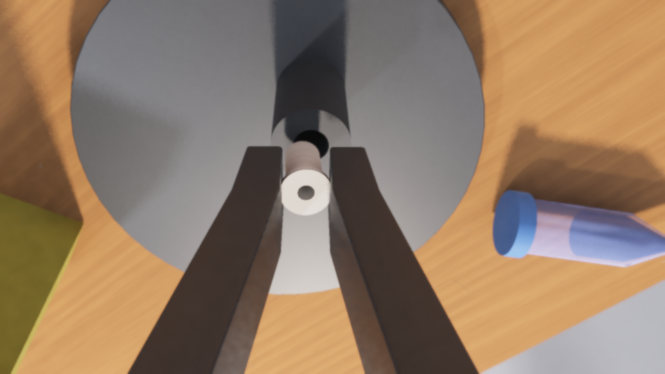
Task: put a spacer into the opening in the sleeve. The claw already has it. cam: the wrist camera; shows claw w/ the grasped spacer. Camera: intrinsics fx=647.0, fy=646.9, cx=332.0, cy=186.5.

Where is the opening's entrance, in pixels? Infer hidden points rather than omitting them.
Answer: (311, 145)
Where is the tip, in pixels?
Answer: (302, 157)
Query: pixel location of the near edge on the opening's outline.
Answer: (311, 129)
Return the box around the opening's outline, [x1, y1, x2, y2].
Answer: [293, 129, 329, 161]
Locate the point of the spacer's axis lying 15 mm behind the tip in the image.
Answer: (305, 183)
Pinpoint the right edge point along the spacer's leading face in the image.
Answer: (319, 156)
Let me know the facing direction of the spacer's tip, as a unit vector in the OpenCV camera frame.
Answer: [-0.09, -0.49, 0.87]
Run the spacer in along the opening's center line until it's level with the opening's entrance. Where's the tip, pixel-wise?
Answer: (302, 149)
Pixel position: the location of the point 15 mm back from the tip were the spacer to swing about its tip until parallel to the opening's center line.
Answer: (301, 186)
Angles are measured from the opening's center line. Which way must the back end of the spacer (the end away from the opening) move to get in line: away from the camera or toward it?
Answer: Away from the camera
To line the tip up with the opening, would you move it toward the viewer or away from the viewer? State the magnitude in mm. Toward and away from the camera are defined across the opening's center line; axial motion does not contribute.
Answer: Toward, 1.3 mm
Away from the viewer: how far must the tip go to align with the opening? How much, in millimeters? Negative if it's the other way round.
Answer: -1.3
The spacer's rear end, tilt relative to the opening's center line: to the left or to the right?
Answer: Right
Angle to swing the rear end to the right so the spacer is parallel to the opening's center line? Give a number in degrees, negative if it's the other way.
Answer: -3
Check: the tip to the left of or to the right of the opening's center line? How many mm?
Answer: Left, 2.5 mm
